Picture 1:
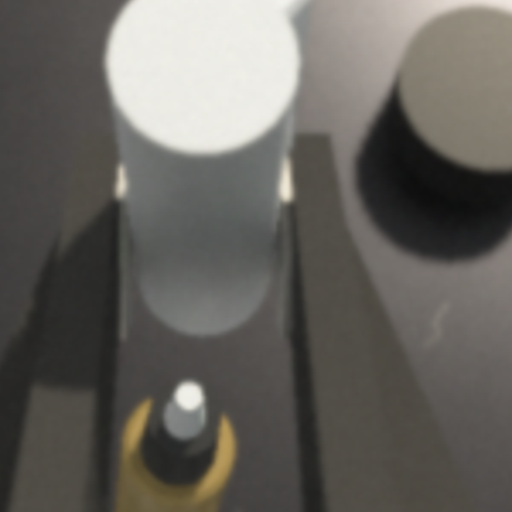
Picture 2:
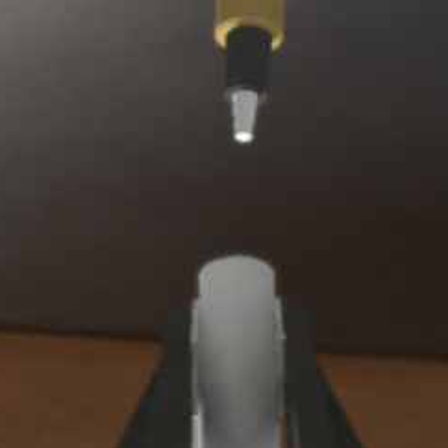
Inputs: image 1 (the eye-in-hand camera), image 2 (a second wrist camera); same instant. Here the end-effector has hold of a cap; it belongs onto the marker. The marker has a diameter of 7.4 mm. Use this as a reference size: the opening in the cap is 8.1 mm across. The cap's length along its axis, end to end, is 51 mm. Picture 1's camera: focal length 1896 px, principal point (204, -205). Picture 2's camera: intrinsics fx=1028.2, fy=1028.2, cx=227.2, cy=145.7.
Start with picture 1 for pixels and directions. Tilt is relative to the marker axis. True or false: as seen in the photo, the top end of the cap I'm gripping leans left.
True
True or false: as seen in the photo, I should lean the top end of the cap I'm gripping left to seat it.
False
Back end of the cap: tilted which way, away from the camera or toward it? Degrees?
Toward the camera, 7°
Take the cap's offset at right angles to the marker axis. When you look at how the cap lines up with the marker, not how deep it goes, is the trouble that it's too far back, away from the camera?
Yes
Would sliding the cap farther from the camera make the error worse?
Yes
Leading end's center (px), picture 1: (203, 268)
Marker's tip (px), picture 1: (189, 396)
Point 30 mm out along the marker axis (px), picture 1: (213, 284)
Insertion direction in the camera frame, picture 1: [-0.06, 0.54, 0.84]
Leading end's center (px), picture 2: (236, 272)
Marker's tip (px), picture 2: (243, 136)
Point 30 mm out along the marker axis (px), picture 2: (232, 334)
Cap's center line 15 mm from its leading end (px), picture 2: (238, 372)
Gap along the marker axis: 19.4 mm
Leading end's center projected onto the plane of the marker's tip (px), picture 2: (243, 151)
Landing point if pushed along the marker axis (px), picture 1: (189, 341)
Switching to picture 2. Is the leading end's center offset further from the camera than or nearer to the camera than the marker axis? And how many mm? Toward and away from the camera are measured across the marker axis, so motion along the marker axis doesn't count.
4.7 mm further
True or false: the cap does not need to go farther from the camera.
True
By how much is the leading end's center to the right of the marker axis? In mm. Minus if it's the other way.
0.1
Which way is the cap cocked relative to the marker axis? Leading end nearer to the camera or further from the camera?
Further
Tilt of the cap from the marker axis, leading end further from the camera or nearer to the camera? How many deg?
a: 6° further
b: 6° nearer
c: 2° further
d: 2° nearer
a
